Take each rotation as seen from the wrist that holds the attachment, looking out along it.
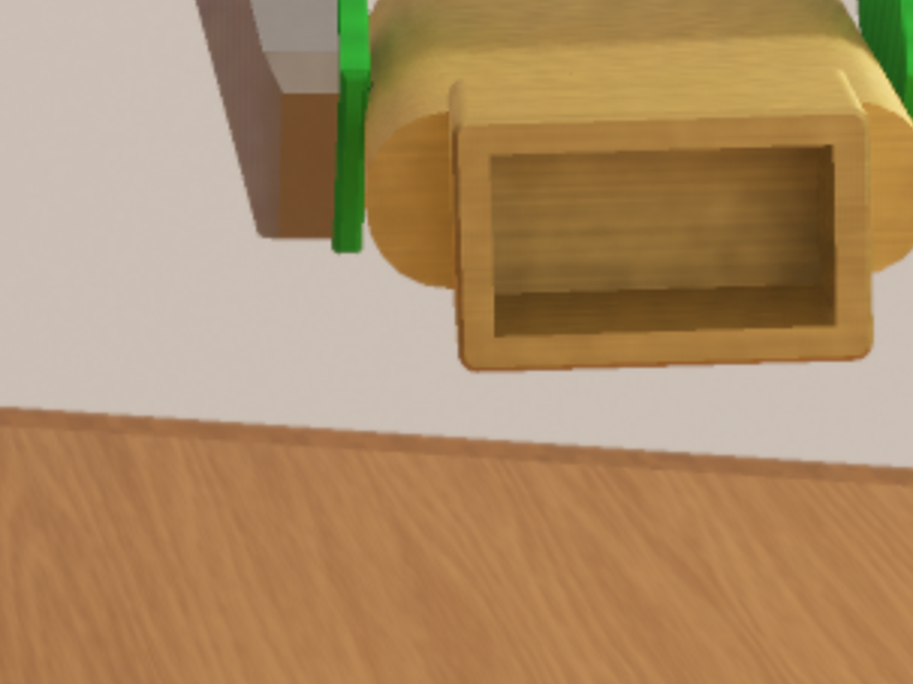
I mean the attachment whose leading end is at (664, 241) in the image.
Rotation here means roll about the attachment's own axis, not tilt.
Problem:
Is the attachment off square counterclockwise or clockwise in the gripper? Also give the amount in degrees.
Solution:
2° clockwise
